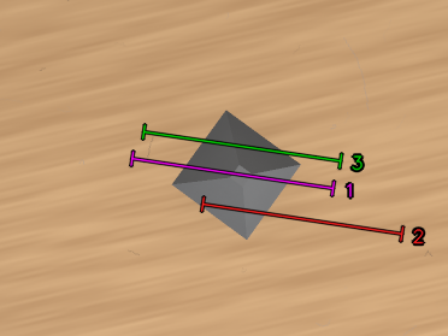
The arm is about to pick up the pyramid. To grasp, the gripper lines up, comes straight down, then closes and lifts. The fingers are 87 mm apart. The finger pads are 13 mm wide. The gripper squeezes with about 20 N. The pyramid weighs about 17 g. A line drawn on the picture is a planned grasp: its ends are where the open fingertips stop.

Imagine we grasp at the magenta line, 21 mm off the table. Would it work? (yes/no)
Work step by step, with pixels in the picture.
Open fingertips: (132, 158) and (333, 188)
Way in: clear.
The fingers overlap it by 6 mm from their tips.
They meet a corner or a slope.
That's too steep for friction to hold.
Answer: no
